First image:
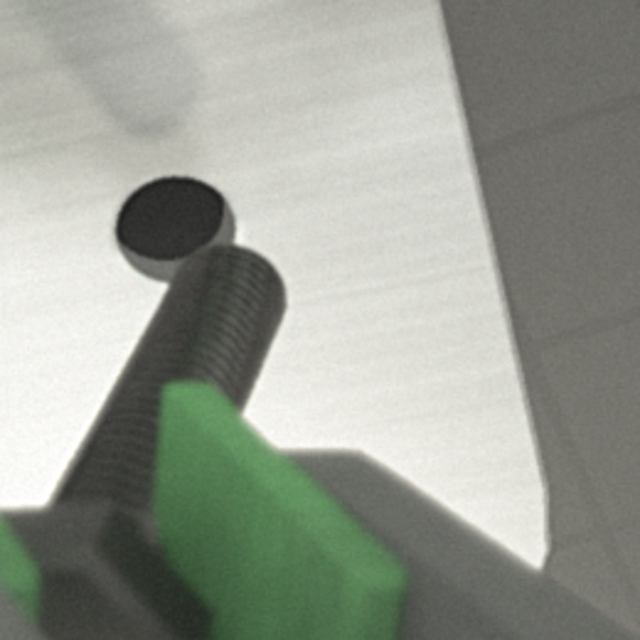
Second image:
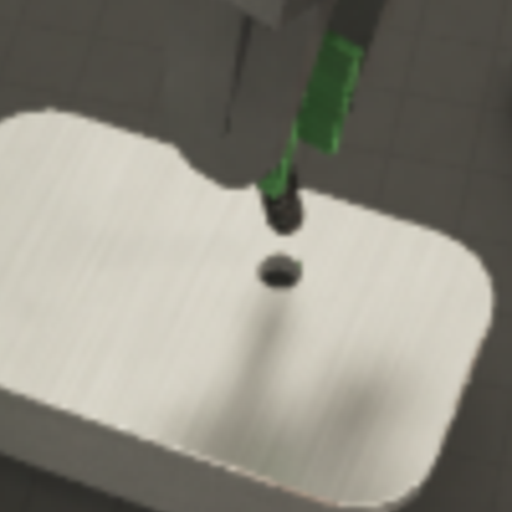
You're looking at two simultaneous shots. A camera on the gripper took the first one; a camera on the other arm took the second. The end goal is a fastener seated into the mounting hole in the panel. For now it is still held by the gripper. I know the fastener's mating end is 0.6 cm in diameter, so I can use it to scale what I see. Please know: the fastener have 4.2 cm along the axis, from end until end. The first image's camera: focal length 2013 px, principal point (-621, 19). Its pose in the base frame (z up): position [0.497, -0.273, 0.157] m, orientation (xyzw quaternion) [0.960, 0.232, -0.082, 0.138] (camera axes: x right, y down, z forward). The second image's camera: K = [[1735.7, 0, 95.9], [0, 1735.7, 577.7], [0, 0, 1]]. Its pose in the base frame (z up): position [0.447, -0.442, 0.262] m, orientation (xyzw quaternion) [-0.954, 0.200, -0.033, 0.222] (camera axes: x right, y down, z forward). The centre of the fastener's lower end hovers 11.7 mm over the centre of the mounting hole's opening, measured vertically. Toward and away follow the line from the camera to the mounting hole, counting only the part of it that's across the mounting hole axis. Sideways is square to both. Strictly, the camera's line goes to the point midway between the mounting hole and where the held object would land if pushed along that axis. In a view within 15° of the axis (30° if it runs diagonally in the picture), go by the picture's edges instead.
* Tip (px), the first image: (231, 291)
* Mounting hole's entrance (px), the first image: (176, 232)
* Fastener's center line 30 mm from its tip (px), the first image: (113, 533)
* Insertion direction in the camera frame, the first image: [0.22, -0.23, 0.95]
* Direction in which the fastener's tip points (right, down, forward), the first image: [0.52, -0.23, 0.82]
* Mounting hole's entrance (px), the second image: (279, 270)
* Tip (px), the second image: (285, 218)
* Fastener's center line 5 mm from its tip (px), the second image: (282, 205)
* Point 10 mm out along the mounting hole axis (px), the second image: (284, 231)
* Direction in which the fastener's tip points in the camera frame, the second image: [0.20, 0.18, 0.96]
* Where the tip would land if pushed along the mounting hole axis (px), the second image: (280, 264)
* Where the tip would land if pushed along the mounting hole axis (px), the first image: (195, 222)

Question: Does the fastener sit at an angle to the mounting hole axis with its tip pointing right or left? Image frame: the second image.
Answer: Right

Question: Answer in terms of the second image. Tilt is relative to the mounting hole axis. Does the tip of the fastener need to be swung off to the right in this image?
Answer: No.

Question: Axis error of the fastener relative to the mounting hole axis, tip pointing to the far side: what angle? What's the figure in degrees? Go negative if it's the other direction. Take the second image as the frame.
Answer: 16.6

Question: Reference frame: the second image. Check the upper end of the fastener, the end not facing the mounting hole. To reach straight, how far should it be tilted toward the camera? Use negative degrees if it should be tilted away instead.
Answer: -16.6°

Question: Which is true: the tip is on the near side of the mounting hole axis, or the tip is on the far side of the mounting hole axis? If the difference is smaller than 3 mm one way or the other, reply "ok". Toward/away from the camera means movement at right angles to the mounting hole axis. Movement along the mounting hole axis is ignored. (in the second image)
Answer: ok

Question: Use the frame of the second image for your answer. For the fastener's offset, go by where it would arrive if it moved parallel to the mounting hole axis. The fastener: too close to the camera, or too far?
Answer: Too far

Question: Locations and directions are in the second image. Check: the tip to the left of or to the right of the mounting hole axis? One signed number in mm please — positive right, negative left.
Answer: 0.0
